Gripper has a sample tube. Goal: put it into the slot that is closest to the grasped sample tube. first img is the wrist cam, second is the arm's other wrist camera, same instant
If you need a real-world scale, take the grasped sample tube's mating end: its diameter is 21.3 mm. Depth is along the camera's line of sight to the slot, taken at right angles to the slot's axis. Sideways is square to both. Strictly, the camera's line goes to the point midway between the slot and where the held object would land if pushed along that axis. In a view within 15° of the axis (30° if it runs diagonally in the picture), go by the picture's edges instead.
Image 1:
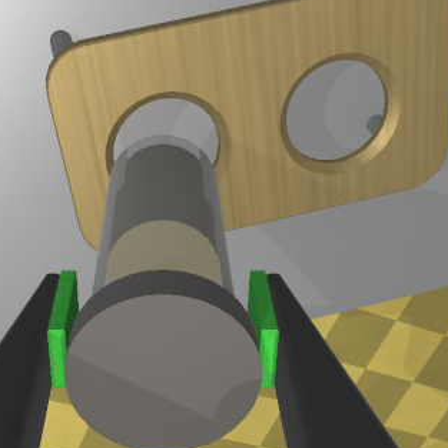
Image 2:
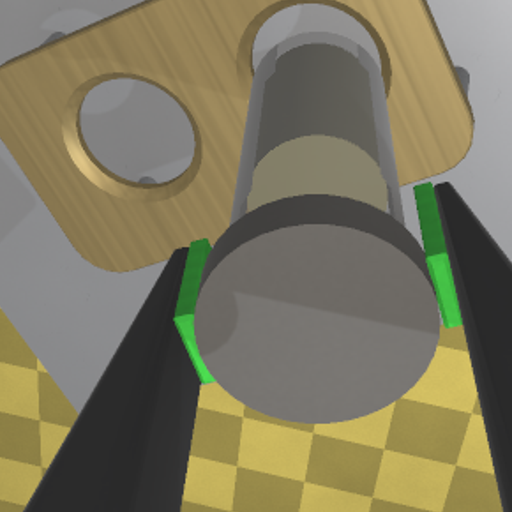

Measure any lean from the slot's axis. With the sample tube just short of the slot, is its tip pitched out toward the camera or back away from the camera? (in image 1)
Back away from the camera
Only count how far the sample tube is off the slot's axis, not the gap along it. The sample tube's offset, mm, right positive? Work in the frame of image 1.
-3.7 mm
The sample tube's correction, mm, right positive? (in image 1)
3.7 mm
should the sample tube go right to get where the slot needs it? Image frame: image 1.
yes
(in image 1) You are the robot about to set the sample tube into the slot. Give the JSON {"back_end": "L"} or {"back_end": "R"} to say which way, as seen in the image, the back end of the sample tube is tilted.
{"back_end": "L"}
